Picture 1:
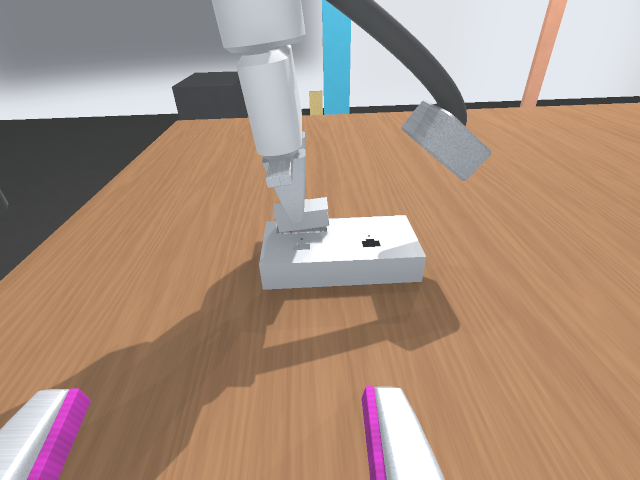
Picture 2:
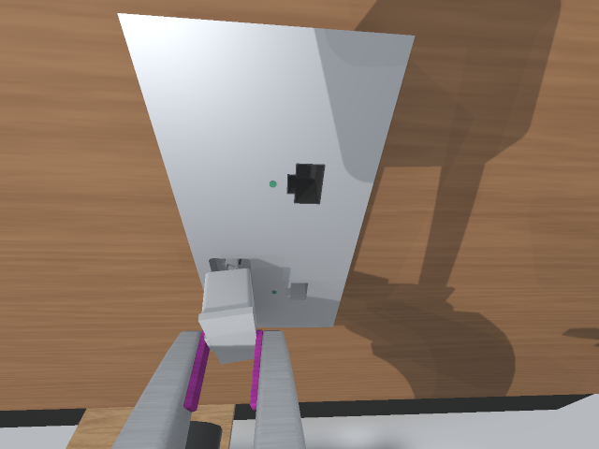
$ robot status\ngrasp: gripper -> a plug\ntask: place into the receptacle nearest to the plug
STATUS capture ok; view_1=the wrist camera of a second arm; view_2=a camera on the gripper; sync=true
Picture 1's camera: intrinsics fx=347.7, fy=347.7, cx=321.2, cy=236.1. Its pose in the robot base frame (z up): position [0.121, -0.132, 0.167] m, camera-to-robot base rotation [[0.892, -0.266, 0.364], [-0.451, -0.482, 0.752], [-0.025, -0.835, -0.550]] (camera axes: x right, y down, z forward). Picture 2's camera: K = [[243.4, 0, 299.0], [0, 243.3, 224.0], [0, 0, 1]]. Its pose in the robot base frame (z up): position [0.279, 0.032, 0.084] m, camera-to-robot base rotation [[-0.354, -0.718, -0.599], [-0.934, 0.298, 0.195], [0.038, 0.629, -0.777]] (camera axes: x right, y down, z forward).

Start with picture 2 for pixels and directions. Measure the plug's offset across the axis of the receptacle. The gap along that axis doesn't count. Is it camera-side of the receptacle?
Yes.

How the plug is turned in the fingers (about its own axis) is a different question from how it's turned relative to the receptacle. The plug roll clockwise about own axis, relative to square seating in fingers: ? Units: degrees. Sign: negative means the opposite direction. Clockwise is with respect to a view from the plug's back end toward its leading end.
0

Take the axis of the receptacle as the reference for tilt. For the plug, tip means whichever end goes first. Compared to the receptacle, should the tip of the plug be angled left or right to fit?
Right.

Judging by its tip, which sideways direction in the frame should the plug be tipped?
Right

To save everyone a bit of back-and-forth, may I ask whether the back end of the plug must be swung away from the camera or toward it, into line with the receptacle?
Toward

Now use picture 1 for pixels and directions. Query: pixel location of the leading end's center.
(303,223)

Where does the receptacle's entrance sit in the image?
(301,227)

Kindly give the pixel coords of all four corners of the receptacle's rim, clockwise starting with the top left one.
(277,224), (326,222), (327,231), (276,234)

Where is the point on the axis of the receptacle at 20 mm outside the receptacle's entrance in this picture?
(300,205)

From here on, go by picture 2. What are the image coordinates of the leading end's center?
(234,298)

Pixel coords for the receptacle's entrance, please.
(235,291)

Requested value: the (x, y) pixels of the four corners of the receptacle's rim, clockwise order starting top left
(208,258), (250,258), (255,317), (223,317)

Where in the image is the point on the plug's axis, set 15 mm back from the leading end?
(234,337)

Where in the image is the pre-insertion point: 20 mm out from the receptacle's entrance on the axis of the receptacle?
(225,340)

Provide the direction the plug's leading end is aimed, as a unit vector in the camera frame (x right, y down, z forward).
[-0.18, -0.70, 0.69]

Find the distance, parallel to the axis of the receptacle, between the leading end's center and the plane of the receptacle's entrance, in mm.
4.6 mm

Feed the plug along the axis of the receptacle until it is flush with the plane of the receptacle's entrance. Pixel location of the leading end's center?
(236,288)

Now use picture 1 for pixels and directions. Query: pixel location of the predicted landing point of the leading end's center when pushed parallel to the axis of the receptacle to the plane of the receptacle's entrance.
(304,228)

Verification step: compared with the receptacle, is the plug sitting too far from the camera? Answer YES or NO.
NO

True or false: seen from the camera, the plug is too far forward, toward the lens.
True

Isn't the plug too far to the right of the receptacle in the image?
Yes

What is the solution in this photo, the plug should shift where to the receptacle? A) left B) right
A
